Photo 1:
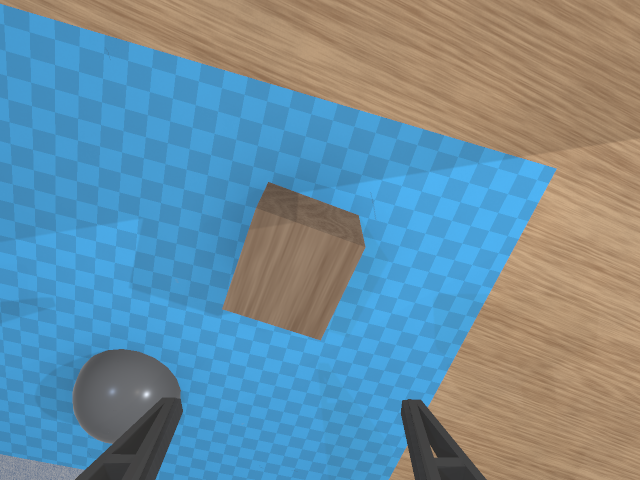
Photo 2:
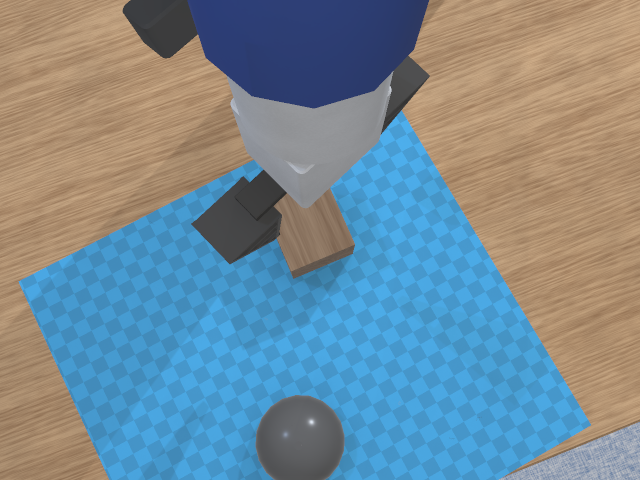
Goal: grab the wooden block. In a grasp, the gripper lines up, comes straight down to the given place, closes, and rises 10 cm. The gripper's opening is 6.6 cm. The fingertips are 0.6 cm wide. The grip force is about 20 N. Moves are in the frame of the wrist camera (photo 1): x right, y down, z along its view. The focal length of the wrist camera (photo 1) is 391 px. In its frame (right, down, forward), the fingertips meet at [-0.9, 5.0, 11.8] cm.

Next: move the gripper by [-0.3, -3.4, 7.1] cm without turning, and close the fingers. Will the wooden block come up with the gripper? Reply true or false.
true
